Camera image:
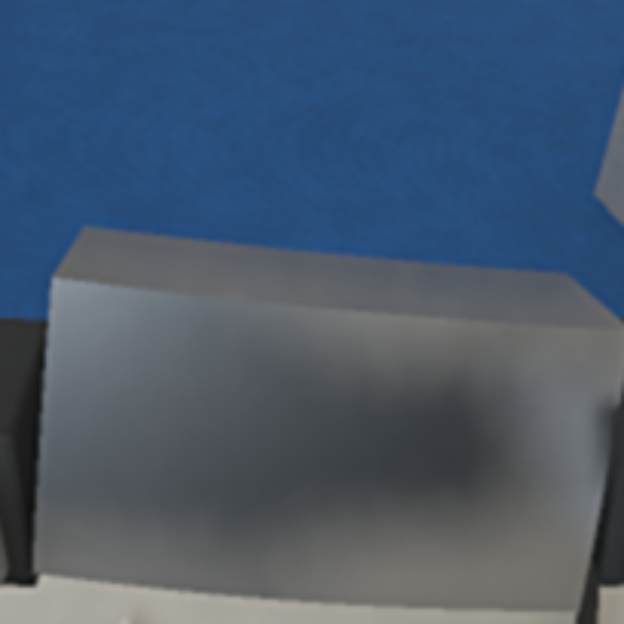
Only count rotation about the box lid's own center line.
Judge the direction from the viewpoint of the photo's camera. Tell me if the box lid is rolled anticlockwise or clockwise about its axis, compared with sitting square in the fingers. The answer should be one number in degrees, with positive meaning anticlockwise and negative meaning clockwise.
-7
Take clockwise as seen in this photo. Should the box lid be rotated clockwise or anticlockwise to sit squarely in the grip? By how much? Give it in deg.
Anticlockwise, 7 deg
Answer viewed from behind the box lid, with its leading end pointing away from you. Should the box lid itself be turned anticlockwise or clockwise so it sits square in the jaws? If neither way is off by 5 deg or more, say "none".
Anticlockwise
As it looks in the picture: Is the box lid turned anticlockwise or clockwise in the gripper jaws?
Clockwise
